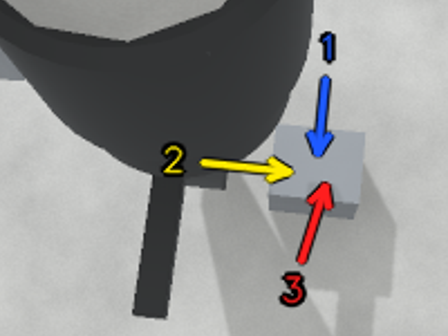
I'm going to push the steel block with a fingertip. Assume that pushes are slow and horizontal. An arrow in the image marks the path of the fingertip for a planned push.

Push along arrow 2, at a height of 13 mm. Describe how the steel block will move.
It slides along with almost no turn.
